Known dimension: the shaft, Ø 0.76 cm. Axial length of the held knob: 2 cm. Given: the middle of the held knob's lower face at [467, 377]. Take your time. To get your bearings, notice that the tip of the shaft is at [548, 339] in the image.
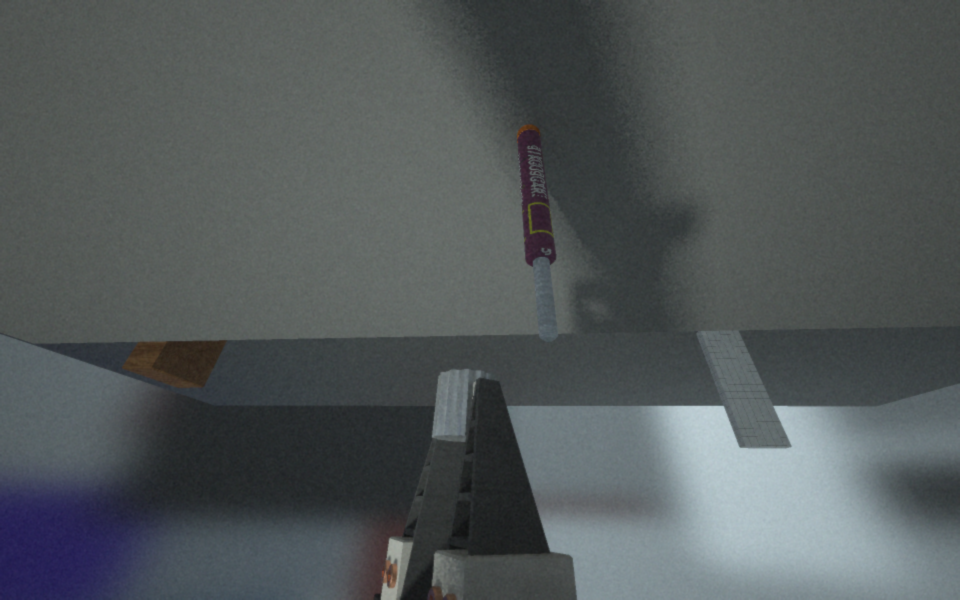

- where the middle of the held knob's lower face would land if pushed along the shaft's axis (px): [469, 334]
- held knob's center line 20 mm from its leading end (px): [464, 437]
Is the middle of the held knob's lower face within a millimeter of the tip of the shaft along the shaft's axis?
no
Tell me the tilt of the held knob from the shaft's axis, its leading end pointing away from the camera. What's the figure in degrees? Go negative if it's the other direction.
-3
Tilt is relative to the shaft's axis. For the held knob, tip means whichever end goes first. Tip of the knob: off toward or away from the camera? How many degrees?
Toward, 3°
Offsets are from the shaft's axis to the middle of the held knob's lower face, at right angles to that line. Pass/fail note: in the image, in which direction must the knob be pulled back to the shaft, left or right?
Right
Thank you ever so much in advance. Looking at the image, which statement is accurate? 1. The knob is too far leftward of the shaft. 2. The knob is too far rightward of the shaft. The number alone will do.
1
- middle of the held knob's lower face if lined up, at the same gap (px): [553, 382]
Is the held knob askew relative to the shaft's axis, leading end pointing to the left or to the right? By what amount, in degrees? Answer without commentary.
right, 1°
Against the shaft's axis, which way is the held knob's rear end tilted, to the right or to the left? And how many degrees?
left, 1°
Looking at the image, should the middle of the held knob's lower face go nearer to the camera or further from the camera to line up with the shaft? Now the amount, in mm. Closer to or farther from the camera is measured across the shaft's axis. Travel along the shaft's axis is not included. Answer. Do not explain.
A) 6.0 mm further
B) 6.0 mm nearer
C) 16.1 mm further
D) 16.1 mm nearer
A
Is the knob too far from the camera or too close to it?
Too close to the camera, by 6.0 mm.
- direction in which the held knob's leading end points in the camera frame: [0.04, -0.86, 0.51]
